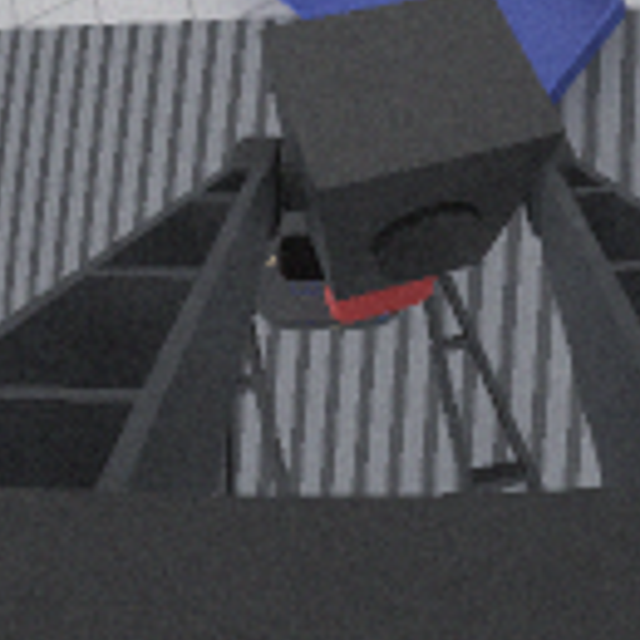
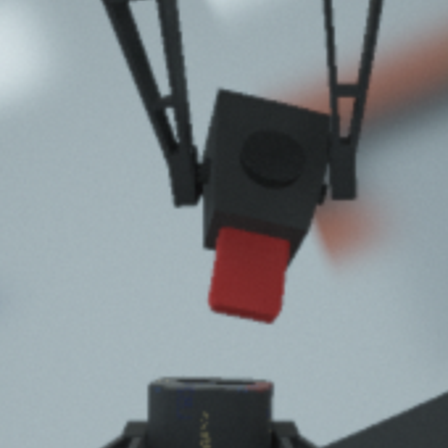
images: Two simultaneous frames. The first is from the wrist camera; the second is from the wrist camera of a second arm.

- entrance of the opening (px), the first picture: (332, 257)
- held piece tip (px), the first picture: (378, 300)
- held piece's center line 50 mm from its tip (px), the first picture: (401, 131)
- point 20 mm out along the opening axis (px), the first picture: (331, 245)
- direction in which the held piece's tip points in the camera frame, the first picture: [-0.11, 0.64, 0.76]
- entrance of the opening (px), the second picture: (215, 382)
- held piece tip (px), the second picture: (243, 314)
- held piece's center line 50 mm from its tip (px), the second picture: (264, 163)
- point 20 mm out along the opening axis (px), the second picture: (217, 309)
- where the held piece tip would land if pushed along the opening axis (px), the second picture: (241, 387)
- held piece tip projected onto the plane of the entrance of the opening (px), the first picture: (375, 306)

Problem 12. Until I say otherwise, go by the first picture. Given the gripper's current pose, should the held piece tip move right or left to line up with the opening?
left

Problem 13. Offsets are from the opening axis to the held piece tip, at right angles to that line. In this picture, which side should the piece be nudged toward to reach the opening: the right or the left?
It should be nudged toward the left.

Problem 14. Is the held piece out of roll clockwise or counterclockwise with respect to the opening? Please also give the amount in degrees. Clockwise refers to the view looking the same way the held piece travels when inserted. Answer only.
counterclockwise, 16°

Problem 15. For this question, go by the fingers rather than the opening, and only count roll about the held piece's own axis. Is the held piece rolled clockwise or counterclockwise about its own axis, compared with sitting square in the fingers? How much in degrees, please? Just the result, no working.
counterclockwise, 19°

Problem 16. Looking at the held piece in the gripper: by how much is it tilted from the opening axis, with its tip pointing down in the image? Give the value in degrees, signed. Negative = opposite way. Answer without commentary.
26

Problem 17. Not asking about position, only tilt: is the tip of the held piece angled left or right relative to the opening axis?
left

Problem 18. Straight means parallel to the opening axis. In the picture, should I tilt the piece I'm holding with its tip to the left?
No

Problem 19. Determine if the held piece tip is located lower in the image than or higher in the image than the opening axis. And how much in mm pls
lower, 10 mm

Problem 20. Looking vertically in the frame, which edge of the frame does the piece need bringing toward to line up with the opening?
The top edge

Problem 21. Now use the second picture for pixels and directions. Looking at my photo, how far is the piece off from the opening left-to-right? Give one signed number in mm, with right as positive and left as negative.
+7 mm

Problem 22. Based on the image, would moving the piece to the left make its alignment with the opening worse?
No

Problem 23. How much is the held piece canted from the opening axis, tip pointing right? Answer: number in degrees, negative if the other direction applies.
-7

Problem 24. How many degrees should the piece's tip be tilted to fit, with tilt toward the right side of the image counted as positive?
7°

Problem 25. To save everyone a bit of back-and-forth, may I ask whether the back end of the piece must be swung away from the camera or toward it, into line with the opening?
Toward

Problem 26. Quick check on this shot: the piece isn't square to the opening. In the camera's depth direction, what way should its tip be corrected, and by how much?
Away from the camera, 25°
